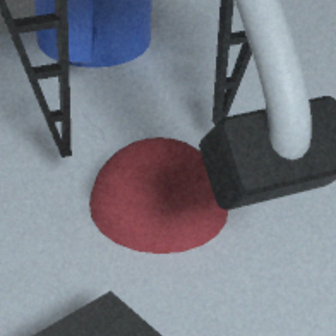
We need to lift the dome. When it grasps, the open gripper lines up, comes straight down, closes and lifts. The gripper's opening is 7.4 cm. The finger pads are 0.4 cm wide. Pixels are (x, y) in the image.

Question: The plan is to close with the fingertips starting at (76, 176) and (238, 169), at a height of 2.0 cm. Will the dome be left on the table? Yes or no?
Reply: Yes
